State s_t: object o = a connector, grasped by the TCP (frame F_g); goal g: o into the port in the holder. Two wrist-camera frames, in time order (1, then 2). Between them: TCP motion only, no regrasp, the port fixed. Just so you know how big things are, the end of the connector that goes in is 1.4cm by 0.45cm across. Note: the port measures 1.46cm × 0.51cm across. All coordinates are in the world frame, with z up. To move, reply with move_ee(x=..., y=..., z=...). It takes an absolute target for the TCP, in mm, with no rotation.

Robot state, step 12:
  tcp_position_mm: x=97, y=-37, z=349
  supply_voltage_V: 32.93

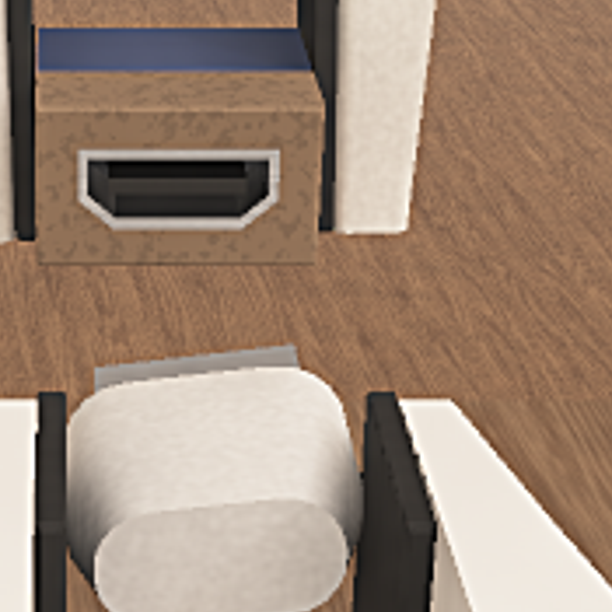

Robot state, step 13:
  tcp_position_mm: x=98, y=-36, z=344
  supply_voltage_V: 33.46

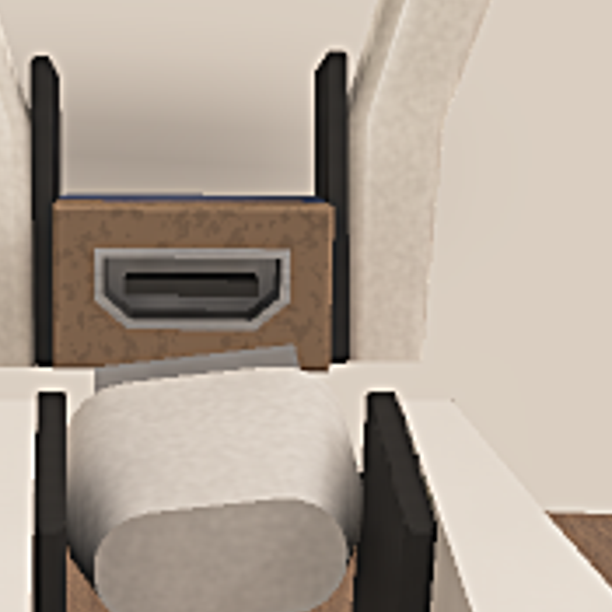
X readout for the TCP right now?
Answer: 98 mm
